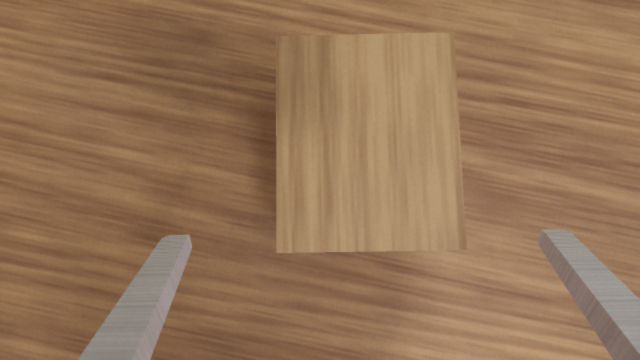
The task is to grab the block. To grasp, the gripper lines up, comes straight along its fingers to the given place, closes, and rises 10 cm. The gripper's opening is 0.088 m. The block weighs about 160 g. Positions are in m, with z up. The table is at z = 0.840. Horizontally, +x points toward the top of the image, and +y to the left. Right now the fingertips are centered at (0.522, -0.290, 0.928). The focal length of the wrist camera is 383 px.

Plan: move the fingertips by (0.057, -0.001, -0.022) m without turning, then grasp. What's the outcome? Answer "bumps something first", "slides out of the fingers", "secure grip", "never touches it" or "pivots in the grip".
secure grip

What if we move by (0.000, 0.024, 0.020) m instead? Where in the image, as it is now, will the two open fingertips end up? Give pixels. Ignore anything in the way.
(39, 244) and (473, 238)

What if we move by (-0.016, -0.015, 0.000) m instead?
(246, 303) and (602, 299)

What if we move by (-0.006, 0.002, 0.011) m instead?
(163, 270) and (560, 265)
